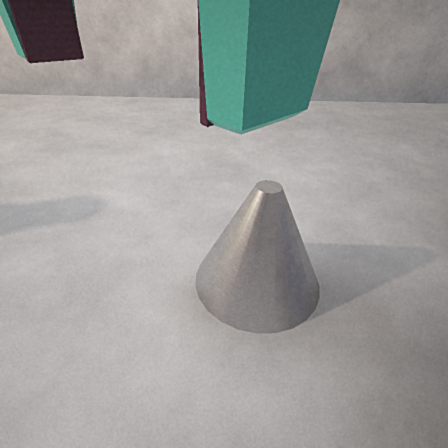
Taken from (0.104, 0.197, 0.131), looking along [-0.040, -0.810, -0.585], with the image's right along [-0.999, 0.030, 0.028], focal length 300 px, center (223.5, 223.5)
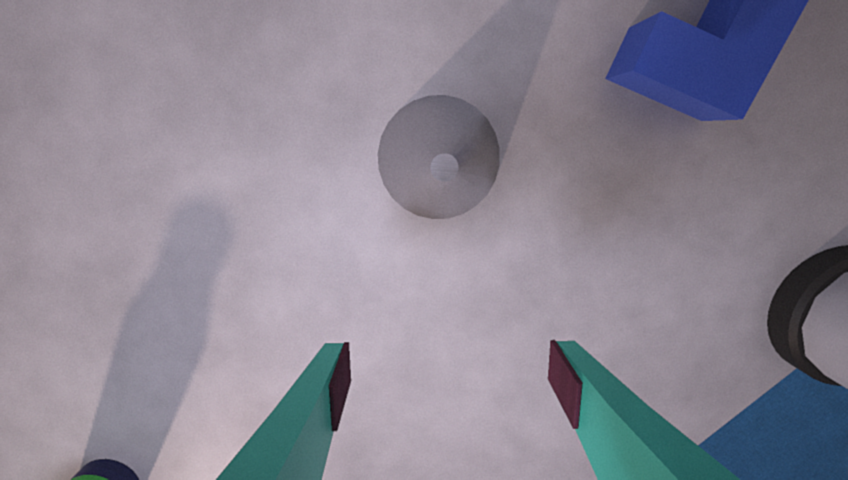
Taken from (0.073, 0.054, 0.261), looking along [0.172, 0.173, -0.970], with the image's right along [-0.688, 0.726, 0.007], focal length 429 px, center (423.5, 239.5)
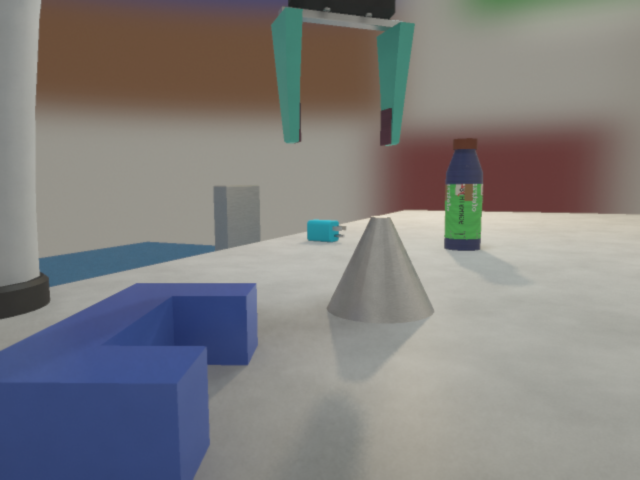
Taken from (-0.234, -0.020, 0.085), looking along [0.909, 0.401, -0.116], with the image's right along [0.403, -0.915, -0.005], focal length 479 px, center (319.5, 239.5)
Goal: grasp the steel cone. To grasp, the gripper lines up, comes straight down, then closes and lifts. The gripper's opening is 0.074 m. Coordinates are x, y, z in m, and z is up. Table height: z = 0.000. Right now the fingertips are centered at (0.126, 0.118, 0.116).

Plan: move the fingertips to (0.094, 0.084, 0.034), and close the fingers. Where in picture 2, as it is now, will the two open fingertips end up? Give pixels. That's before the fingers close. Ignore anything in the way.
(366, 203) and (504, 201)

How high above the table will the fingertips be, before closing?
0.034 m

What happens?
It slips out of the fingers as they lift.

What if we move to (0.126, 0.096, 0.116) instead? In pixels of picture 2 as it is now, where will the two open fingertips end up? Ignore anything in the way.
(303, 322) and (506, 320)

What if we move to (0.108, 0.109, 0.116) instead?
(363, 312) and (567, 310)

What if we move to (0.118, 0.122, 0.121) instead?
(371, 361) and (576, 358)

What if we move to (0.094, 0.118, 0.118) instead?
(408, 305) and (616, 303)

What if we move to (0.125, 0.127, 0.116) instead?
(370, 375) and (566, 373)

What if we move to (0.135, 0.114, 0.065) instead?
(347, 314) and (497, 313)

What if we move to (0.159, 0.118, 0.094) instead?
(307, 386) and (477, 384)

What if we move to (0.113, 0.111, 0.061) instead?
(373, 275) and (524, 274)
